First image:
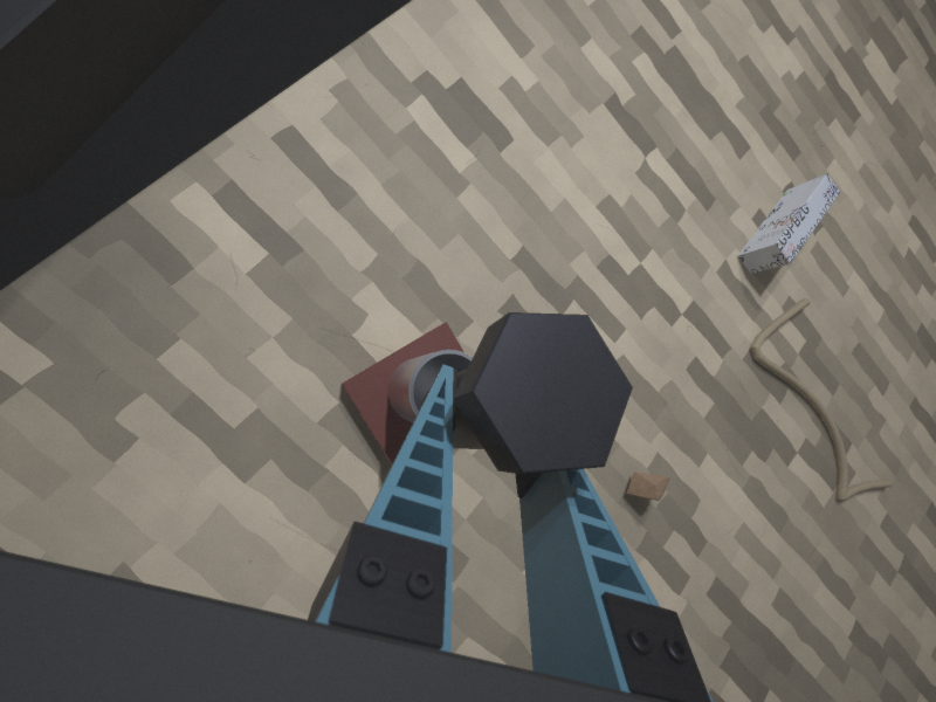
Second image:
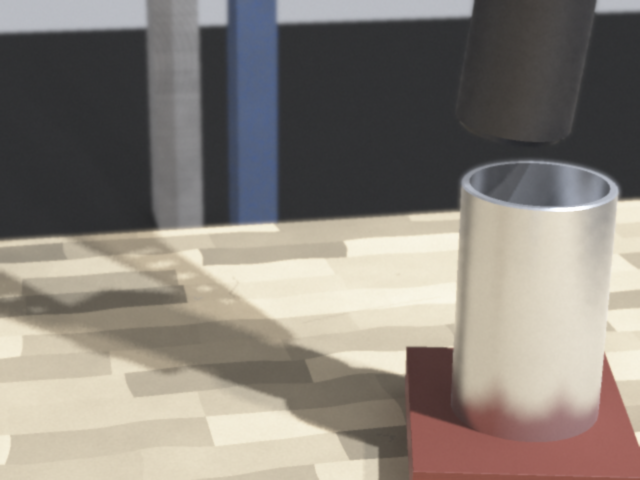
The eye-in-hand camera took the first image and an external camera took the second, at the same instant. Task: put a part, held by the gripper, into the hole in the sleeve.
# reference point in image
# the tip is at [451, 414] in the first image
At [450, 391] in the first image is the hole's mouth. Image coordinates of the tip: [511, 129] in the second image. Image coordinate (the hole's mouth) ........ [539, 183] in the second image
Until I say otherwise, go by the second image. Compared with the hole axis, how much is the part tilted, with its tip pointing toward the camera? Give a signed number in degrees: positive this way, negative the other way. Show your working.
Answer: If it were straight, the part would be seen about 74° from end-on
It's seen about 72° from end-on
Its rear end leans 74 - 72 = 2° toward the camera, so its tip points away from the camera
=> -2
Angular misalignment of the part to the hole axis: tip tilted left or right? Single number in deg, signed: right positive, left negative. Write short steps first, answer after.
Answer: Tip at [511, 129]
20 mm back along its center line: [526, 45]
If it were straight, that would be at [516, 43]
The difference has a component of 10.3 px right
At about 4.49 px/mm, that's 10.3 / 4.49 = 2.3 mm
Its rear end leans asin(2.3 / 20) = 7° that way, so its tip points left
=> -7
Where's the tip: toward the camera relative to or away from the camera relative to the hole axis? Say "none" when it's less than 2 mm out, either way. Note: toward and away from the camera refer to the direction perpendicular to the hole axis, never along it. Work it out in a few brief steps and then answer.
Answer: The second image: tip at [511, 129], hole at [539, 183]
The first image: tip at [451, 414], hole at [450, 391]
Let g be the gap along the axis, d the offset away from the second image's camera, and s the offset to the right in the second image
s ≈ -7.2 mm
In the second image it looks 12.1 mm out along the axis: 0.95 g + 0.31 d = 12.1
In the first image it looks 0.8 mm out along the axis: 0.28 g - 0.86 d - 0.43 s = 0.8
Solving: g = 10.7 mm, d = 6.2 mm
=> Away
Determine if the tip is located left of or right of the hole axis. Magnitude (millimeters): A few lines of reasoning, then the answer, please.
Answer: Tip at [511, 129], hole at [539, 183]
Gap along the axis ≈ 10.7 mm
Pushed straight in, it lands at [508, 173]
Its miss has a component of 31.6 px left
Scale that way ≈ 4.38 px/mm
Offset = 31.6 / 4.38 = 7.2 mm
=> Left, 7.2 mm
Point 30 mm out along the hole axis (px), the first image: [473, 391]
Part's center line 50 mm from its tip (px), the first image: [496, 403]
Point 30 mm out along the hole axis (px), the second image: [548, 54]
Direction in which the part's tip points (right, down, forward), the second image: [-0.12, 0.91, 0.40]
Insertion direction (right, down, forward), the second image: [-0.01, 0.94, 0.35]
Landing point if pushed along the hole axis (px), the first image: [444, 412]
